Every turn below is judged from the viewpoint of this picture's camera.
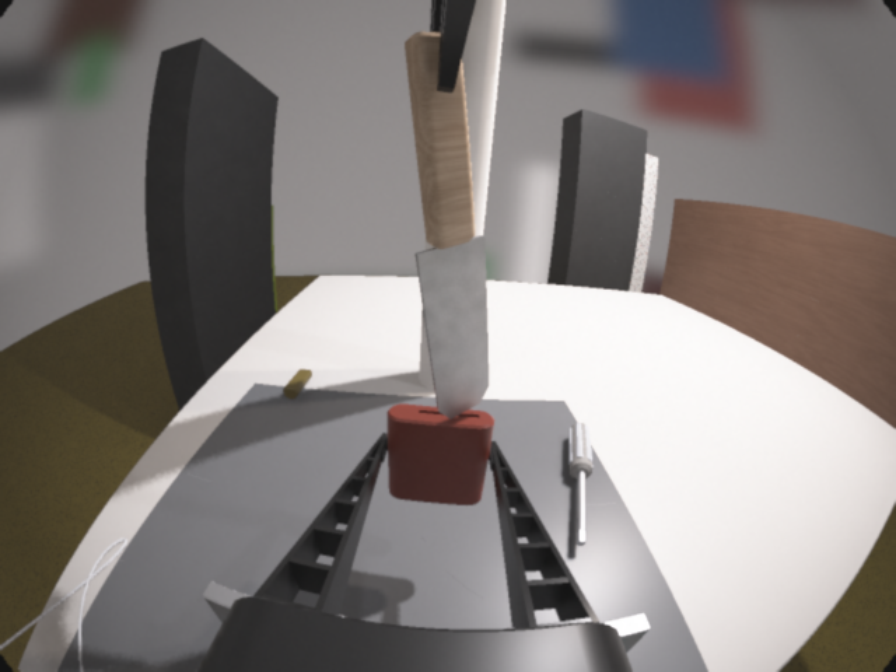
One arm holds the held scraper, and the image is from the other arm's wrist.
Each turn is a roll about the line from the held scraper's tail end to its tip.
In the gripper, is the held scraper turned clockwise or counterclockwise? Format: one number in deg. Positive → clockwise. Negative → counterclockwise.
-20
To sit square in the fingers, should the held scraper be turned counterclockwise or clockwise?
clockwise
